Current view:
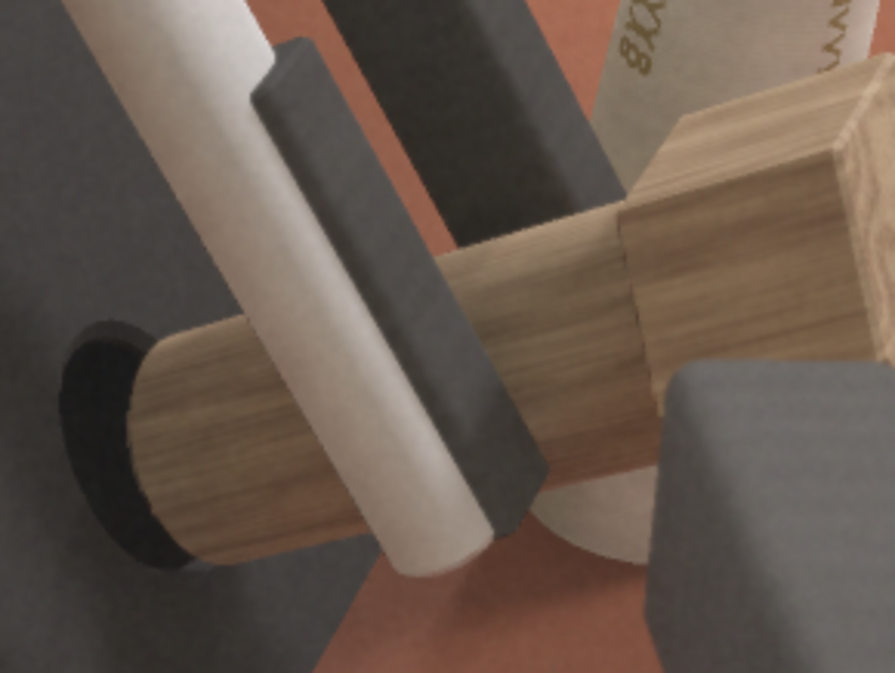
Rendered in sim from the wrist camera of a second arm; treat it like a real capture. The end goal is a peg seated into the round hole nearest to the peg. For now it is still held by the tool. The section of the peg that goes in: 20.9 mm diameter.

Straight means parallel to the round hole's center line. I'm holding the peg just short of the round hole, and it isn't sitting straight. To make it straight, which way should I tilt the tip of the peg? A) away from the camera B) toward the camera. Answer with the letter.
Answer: B
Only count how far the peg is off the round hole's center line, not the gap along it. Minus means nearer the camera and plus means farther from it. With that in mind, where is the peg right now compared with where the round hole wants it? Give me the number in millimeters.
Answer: +1 mm
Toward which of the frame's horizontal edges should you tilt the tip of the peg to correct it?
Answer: Toward the bottom edge
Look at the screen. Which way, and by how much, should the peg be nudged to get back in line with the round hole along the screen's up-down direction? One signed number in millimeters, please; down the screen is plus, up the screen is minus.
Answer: -2 mm
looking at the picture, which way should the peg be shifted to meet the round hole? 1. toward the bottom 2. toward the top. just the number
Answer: 2
